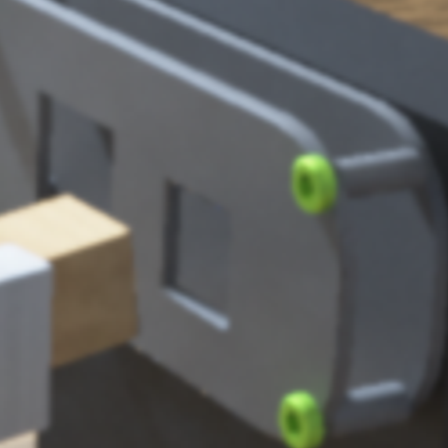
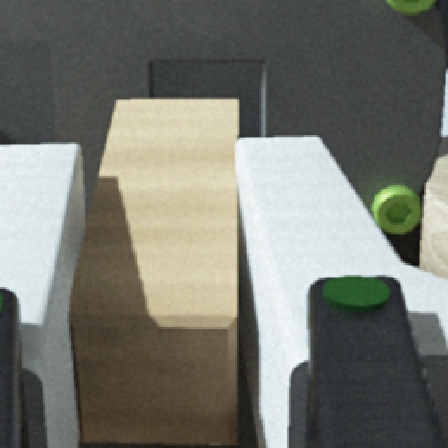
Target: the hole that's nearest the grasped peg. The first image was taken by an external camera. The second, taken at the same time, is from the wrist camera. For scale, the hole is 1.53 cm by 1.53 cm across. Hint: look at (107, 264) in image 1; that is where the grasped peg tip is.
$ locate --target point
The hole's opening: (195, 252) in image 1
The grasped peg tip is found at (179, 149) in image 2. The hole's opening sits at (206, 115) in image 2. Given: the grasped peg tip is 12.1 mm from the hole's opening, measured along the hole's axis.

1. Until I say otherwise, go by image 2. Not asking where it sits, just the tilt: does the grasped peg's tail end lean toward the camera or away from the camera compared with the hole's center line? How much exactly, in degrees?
away, 7 degrees
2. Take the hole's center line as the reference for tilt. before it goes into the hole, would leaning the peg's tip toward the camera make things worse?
yes
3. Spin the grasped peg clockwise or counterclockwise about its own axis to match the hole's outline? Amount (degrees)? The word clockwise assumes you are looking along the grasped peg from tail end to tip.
0 degrees
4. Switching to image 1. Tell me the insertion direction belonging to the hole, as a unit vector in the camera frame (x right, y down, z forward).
[0.88, -0.09, 0.47]
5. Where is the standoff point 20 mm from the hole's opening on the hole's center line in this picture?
(65, 275)
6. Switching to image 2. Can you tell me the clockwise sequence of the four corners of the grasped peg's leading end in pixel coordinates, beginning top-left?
(124, 102), (231, 102), (231, 195), (130, 195)
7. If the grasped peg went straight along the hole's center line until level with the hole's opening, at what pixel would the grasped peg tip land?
(187, 120)
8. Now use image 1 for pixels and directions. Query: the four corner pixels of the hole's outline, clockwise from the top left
(167, 181), (229, 215), (224, 325), (162, 287)
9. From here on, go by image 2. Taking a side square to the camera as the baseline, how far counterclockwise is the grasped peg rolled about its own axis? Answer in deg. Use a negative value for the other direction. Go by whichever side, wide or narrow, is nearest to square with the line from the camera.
7
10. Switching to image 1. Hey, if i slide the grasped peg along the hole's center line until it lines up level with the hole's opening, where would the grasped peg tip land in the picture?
(184, 250)
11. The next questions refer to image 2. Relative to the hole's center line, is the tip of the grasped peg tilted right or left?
left
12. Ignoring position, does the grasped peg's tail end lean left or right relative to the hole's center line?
right
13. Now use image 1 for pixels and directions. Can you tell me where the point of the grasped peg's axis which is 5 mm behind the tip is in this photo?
(75, 274)
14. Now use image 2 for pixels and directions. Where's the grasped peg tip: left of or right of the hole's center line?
left
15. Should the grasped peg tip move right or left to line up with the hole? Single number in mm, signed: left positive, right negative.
-2.6
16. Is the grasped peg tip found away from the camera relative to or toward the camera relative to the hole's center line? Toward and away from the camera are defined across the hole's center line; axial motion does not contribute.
away
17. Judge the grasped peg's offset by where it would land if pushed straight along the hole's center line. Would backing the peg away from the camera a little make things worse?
Yes
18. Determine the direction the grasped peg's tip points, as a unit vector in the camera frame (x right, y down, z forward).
[0.07, -0.49, 0.87]
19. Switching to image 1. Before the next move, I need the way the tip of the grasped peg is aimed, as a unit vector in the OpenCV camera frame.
[0.86, -0.22, 0.46]
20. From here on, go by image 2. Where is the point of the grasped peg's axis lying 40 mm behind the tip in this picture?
(157, 345)
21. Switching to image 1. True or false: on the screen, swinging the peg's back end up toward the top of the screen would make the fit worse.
False
